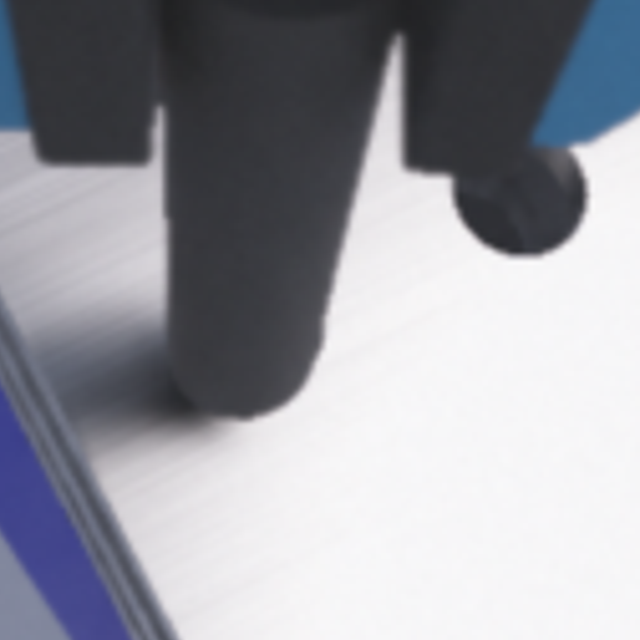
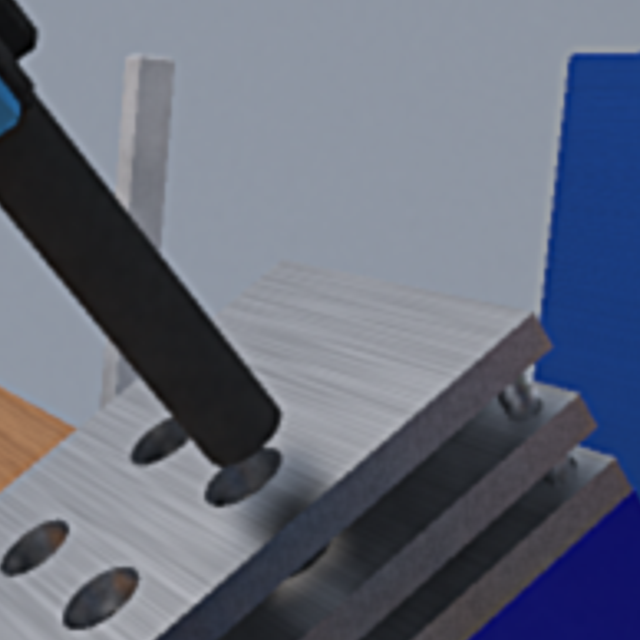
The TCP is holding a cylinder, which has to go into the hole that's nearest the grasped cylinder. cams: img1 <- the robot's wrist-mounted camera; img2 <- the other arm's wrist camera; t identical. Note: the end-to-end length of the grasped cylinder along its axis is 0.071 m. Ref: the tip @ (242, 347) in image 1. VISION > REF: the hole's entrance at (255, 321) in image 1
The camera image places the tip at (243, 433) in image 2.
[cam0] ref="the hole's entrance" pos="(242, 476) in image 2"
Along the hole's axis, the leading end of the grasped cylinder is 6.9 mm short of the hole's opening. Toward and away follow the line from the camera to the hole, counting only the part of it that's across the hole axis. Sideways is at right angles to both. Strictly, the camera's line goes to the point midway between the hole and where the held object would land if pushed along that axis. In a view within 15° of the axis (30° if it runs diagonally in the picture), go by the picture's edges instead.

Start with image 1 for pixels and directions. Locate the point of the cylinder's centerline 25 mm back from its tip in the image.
(253, 242)
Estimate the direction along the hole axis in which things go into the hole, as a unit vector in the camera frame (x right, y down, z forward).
[-0.10, 0.18, 0.98]
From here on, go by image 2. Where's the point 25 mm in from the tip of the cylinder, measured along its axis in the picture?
(140, 304)
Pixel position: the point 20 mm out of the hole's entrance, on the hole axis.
(169, 366)
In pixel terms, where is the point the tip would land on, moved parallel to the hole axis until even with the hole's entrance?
(268, 471)
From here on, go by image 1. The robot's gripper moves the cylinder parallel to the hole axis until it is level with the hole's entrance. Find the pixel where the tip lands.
(231, 365)
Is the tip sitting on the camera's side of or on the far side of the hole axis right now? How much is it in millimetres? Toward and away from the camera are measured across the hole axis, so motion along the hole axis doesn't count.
4.4 mm to the camera's side
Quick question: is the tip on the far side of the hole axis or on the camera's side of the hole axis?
camera's side
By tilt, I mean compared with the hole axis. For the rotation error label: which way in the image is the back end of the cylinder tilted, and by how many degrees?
Left, 7°
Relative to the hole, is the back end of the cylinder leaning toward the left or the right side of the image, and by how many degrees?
Toward the left side, 7 degrees
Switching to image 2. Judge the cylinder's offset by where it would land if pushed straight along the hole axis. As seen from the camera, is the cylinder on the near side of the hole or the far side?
near
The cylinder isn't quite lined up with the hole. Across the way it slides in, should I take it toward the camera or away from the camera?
away
